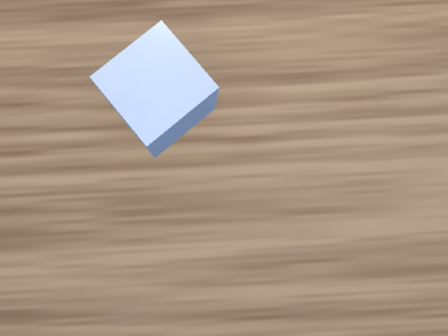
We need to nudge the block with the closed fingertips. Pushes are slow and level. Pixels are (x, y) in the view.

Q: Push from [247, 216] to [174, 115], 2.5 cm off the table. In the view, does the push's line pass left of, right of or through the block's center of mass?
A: Through it

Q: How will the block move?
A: It slides along with almost no turn.
